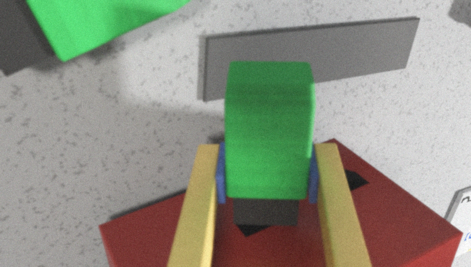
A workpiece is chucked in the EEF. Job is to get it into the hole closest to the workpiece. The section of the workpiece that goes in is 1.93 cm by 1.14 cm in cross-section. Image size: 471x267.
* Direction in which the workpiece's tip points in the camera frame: [0.01, 0.85, 0.53]
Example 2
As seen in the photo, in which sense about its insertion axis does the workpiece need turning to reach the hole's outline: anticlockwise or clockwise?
anticlockwise
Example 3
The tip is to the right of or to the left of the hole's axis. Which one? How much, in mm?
Right, 1 mm
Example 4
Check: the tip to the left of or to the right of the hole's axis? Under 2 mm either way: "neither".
neither
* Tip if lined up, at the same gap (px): (263, 210)
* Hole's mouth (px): (263, 213)
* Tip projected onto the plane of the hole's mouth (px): (265, 216)
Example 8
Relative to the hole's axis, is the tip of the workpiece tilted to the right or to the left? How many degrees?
Left, 0.7 degrees
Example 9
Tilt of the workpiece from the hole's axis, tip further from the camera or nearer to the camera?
Nearer
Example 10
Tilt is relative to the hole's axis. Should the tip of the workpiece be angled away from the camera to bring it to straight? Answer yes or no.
yes
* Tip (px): (265, 212)
